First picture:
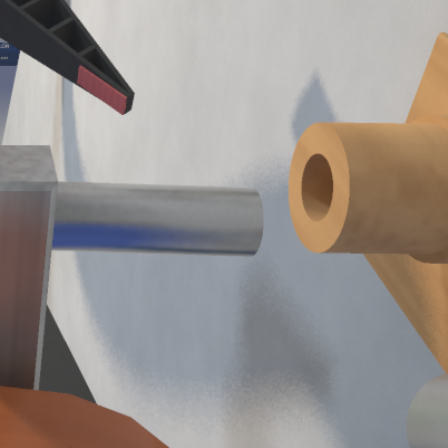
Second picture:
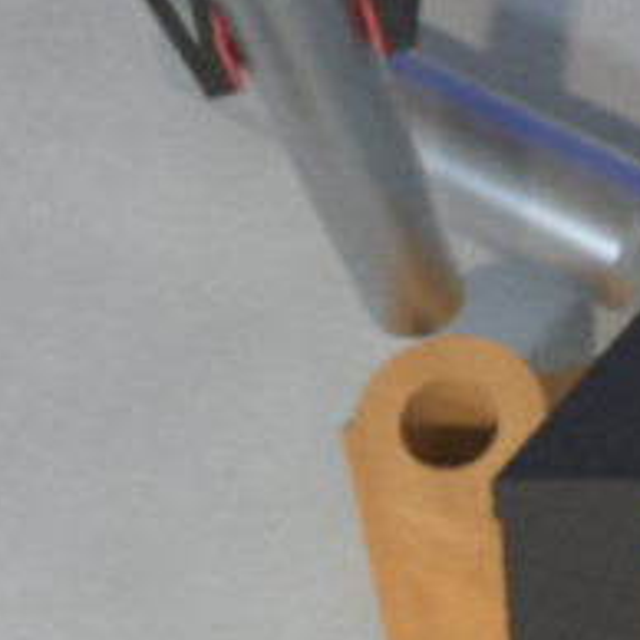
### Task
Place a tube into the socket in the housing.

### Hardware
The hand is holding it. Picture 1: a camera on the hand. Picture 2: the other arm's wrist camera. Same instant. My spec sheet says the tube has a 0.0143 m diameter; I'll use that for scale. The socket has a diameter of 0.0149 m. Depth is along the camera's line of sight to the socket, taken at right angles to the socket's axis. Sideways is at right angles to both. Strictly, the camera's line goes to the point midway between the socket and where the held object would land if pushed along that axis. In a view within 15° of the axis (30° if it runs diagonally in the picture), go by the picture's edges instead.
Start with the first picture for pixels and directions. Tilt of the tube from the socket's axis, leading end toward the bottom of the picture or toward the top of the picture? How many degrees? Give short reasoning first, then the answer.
Leading end at (250, 222)
30 mm back along its center line: (105, 217)
If it were straight, that would be at (106, 220)
The difference has a component of 2.9 px toward the top of the picture
At about 4.84 px/mm, that's 2.9 / 4.84 = 0.6 mm
Its back end leans asin(0.6 / 30) = 1° that way, so its leading end points toward the bottom of the picture
Final answer: down, 1°
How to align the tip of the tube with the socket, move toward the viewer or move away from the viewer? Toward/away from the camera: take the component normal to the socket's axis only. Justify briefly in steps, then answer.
The first picture: leading end at (250, 222), socket at (316, 187)
The second picture: leading end at (413, 291), socket at (449, 423)
Let g be the gap along the axis, d the offset away from the first picture's camera, and s the offset downward in the first picture
s ≈ 7.5 mm
In the first picture it looks 12.3 mm out along the axis: 0.9 g + 0.43 d - 0.01 s = 12.3
In the second picture it looks 18.4 mm out along the axis: 0.44 g - 0.81 d + 0.38 s = 18.4
Solving: g = 18.2 mm, d = -9.3 mm
Final answer: away
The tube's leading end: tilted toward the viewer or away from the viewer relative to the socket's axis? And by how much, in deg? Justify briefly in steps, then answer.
If it were straight, the tube would be seen about 69° from end-on
It's seen about 70° from end-on
Its back end leans 70 - 69 = 1° away from the viewer, so its leading end points toward the viewer
Final answer: toward, 1°
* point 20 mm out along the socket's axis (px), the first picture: (225, 186)
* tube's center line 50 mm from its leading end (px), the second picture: (323, 82)
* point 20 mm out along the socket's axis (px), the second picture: (422, 362)
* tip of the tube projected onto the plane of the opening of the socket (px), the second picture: (438, 350)
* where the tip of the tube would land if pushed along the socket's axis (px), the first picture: (337, 223)
